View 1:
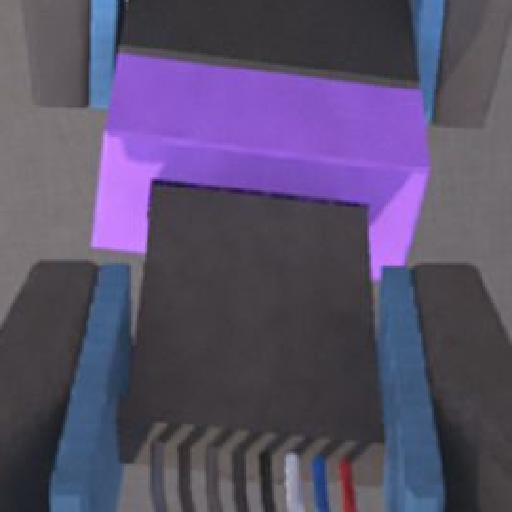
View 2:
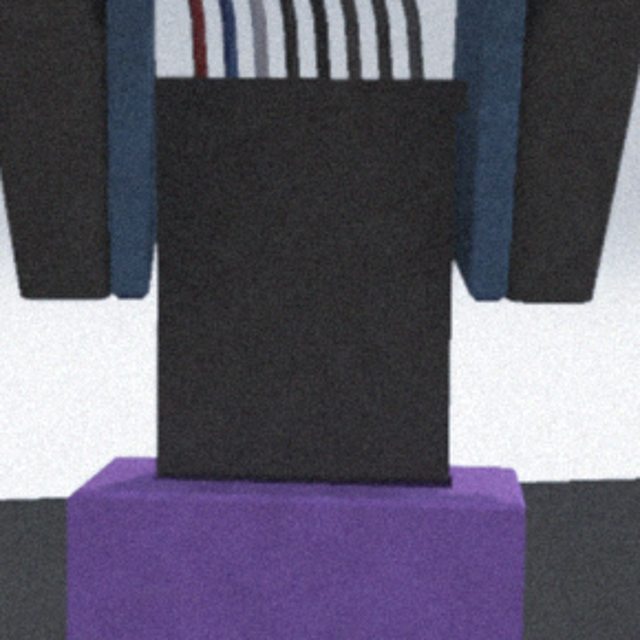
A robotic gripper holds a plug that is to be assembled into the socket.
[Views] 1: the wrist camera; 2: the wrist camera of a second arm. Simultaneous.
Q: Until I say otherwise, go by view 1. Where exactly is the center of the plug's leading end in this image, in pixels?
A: [257, 213]
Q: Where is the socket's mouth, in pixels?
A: [257, 211]
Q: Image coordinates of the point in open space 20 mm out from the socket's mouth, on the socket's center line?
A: [251, 389]
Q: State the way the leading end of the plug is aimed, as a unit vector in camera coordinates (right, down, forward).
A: [-0.01, -0.55, 0.84]
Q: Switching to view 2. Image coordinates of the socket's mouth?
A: [304, 477]
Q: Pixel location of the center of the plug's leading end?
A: [304, 474]
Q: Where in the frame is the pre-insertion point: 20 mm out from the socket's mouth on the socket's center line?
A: [309, 172]
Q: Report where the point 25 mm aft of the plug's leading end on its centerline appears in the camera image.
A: [308, 91]
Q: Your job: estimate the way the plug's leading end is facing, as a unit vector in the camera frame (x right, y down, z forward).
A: [-0.01, 1.00, 0.08]
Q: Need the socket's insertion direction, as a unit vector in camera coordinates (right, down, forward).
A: [-0.02, 1.00, 0.08]
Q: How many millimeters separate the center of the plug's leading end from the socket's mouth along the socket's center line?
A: 0.2 mm
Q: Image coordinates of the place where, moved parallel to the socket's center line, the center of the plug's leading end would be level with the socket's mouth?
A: [304, 477]
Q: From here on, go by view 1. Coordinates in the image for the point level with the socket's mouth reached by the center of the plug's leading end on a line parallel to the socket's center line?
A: [257, 211]
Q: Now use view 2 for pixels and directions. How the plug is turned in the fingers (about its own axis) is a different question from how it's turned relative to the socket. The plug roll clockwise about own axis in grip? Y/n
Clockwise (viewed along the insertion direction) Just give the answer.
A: yes
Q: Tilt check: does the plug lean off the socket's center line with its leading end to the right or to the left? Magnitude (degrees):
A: 0 deg
